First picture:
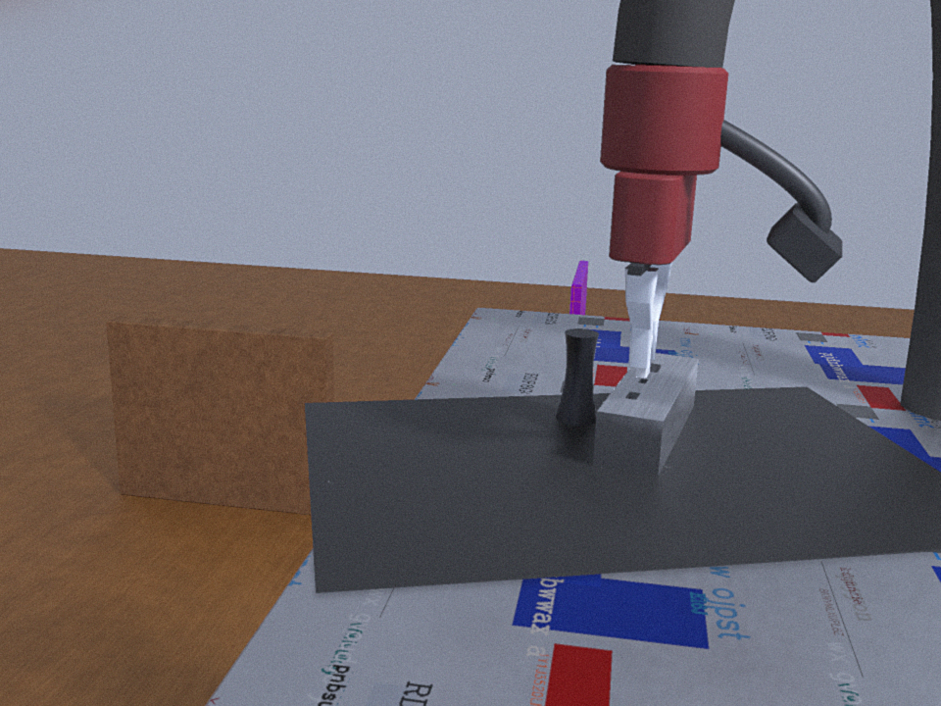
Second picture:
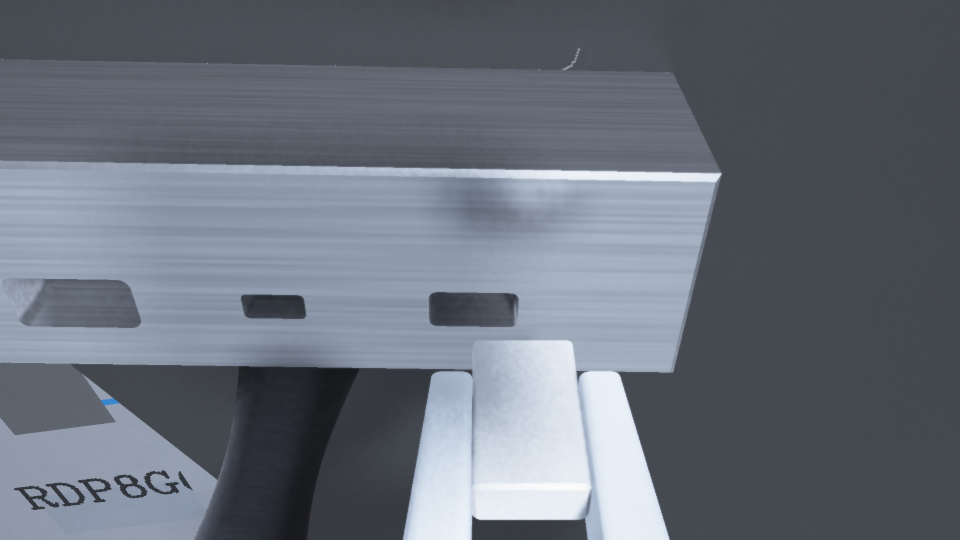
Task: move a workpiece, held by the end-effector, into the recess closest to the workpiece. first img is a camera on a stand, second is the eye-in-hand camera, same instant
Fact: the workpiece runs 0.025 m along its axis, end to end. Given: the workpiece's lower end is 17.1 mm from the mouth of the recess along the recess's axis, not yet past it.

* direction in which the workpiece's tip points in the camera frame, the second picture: [0.00, -0.61, 0.79]
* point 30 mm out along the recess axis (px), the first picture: [636, 350]
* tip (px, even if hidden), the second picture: [521, 355]
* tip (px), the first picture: [642, 374]
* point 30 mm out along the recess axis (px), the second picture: [472, 455]

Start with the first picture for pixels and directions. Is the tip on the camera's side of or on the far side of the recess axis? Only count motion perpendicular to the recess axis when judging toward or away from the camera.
camera's side
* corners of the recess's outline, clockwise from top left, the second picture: [428, 291], [519, 293], [516, 327], [429, 325]

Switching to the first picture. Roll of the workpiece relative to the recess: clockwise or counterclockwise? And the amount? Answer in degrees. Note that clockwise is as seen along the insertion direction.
counterclockwise, 1°

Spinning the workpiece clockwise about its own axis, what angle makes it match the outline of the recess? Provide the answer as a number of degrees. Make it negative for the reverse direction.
1
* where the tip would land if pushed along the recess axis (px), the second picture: [517, 280]
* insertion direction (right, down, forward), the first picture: [-0.03, 0.96, 0.29]
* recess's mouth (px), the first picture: [632, 395]
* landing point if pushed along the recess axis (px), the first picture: [640, 400]
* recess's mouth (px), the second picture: [473, 309]
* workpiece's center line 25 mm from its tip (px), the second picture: [531, 504]
